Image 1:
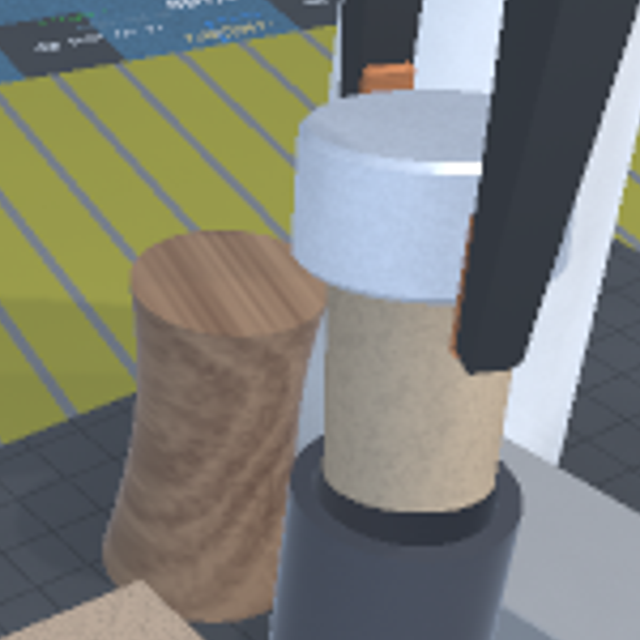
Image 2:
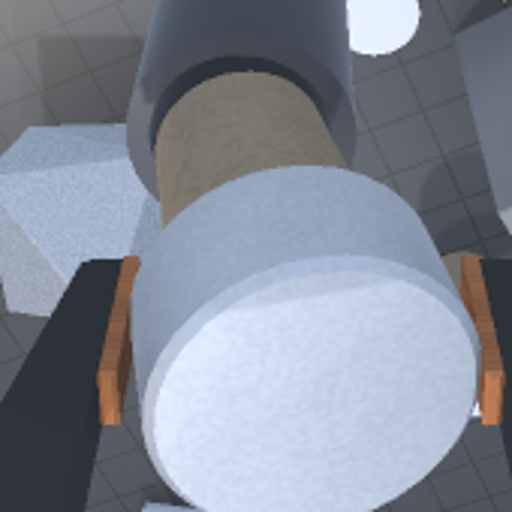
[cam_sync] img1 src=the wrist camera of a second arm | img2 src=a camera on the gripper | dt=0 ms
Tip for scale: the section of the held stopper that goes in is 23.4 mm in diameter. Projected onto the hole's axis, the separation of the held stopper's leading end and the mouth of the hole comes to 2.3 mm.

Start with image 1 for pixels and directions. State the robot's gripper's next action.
Tilt the held stopper's tail end 4.4° to the right and 10.9° toward the viewer, pivoting on its tip. Then push it straight in.
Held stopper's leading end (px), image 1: [408, 474]
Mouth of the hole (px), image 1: [405, 488]
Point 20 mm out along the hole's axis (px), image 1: [428, 361]
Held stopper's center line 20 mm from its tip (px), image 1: [420, 330]
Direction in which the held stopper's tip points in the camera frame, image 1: [0.03, 0.89, 0.46]
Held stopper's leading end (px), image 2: [240, 146]
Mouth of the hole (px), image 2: [241, 137]
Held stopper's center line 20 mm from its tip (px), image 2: [268, 240]
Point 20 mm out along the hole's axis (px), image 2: [233, 228]
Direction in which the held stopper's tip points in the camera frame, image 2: [-0.20, -0.41, 0.89]
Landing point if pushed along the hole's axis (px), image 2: [241, 137]
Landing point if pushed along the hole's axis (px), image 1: [405, 488]

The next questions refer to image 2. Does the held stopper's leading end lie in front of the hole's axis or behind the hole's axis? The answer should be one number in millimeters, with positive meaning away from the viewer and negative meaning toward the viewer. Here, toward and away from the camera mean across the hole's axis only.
0.0
